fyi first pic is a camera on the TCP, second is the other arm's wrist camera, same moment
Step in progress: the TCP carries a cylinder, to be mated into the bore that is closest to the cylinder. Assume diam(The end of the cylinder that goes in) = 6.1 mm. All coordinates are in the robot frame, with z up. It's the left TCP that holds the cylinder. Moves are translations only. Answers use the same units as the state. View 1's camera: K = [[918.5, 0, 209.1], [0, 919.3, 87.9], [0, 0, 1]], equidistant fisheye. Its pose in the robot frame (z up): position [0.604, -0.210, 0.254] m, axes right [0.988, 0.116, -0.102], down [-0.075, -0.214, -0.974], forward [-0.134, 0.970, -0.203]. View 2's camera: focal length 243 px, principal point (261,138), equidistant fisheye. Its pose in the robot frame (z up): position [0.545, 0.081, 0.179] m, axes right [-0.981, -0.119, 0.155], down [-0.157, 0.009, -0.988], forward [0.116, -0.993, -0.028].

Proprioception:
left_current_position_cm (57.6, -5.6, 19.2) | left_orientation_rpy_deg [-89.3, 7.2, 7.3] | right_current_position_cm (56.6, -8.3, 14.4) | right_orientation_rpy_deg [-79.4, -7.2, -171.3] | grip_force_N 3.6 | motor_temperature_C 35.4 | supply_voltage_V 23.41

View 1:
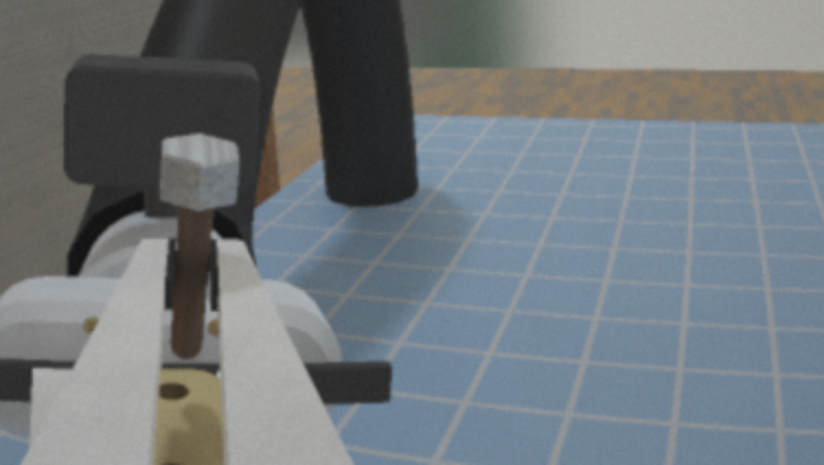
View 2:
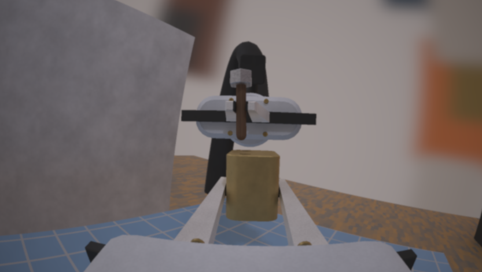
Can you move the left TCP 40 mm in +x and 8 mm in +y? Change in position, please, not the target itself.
(4.0, 0.8, 0.0)
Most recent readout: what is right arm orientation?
[-79.4, -7.2, -171.3]
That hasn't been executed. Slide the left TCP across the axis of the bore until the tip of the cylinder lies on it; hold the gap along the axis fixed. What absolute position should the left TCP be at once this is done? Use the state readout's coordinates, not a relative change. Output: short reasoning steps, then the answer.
Now at (57.6, -5.6, 19.2)
Move by (-0.3, 0.0, 0.0)
x: 57.6 - 0.3 = 57.3
y: -5.6 + 0.0 = -5.6
z: 19.2 + 0.0 = 19.2
=> (57.3, -5.6, 19.2)
